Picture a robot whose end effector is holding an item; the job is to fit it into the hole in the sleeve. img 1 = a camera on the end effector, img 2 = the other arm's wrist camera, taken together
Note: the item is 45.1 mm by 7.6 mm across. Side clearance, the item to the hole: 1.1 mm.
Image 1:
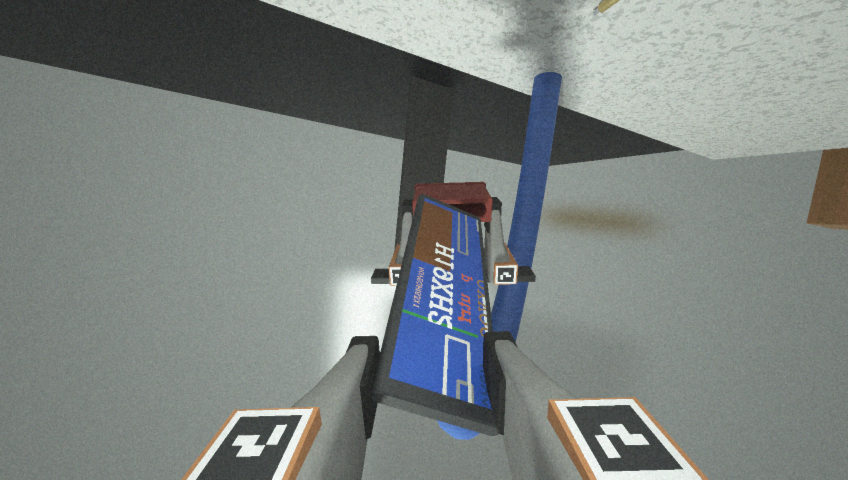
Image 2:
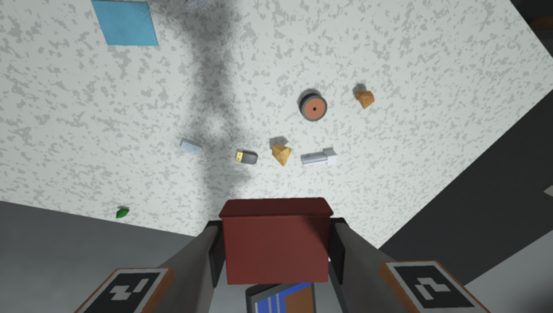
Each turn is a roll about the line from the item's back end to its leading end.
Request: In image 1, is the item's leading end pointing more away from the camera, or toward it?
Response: Away
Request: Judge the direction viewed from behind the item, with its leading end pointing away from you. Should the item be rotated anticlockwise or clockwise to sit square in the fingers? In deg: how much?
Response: Anticlockwise, 25 deg
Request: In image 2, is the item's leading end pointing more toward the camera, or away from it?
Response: Toward
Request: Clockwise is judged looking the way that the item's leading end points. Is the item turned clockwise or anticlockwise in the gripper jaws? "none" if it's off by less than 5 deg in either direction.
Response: Clockwise
